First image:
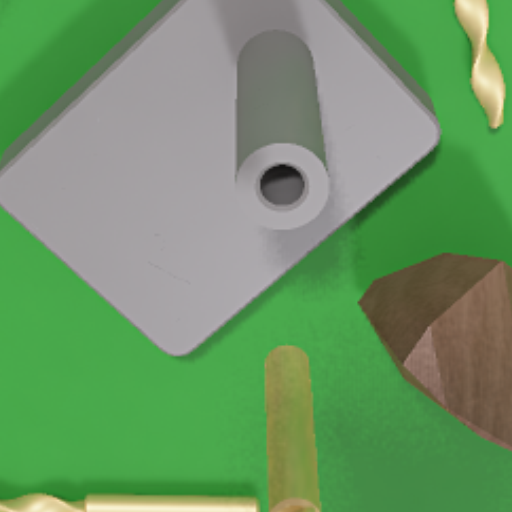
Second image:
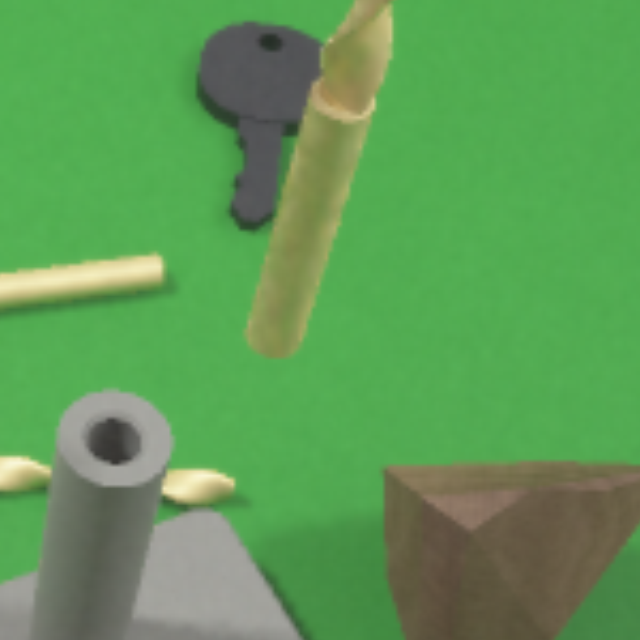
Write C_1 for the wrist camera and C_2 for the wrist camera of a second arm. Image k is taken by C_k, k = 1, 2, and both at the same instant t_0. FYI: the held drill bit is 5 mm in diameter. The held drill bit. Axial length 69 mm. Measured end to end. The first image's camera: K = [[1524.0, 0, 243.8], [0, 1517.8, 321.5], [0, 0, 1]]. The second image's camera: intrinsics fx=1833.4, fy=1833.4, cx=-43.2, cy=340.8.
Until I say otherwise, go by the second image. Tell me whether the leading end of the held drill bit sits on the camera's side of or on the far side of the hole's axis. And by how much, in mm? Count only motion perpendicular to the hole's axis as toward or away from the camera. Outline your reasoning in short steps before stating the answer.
The second image: leading end at (272, 339), hole at (114, 438)
The first image: leading end at (286, 362), hole at (282, 187)
Let g be the gap along the axis, d the offset away from the second image's camera, and s the offset to the right in the second image
s ≈ 12.1 mm
In the second image it looks 11.2 mm out along the axis: 0.56 g + 0.83 d - 0.05 s = 11.2
In the first image it looks -0.6 mm across the axis (right is positive): 1.0 d + 0.01 s = -0.6
Solving: g = 22.1 mm, d = -0.7 mm
=> Camera's side, 0.7 mm

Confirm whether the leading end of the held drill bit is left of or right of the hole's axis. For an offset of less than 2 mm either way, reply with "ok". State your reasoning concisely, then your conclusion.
Leading end at (272, 339), hole at (114, 438)
Gap along the axis ≈ 22.0 mm
Pushed straight in, it lands at (233, 472)
Its miss has a component of 123.8 px right
Scale that way ≈ 10.2 px/mm
Offset = 123.8 / 10.2 = 12.1 mm
=> Right
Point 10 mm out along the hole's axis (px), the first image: (284, 220)
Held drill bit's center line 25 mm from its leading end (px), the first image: (293, 486)
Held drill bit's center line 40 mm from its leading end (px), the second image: (370, 4)
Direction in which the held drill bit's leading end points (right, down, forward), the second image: [-0.04, 0.60, 0.80]
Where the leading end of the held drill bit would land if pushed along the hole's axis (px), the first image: (282, 276)
